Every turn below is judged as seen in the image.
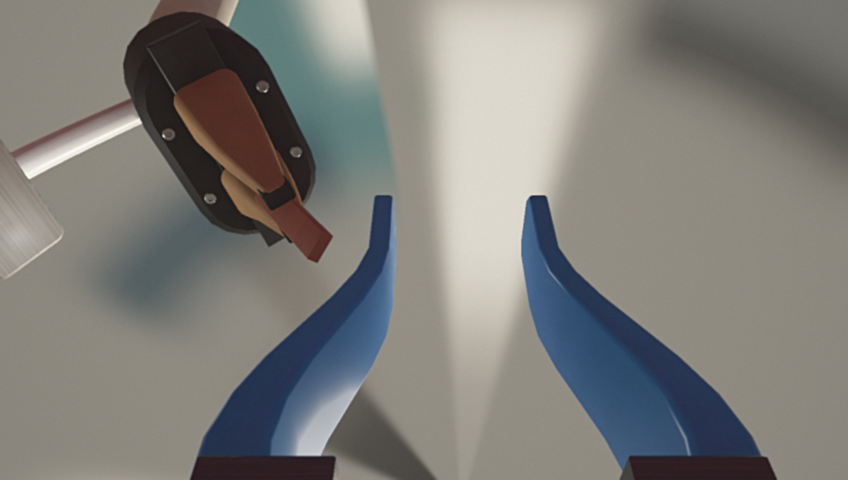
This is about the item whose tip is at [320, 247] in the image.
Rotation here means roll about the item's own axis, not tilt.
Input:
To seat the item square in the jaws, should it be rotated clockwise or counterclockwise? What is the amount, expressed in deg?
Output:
31.9 degrees clockwise
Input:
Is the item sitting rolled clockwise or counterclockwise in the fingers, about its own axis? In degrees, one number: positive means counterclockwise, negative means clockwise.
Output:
31.9
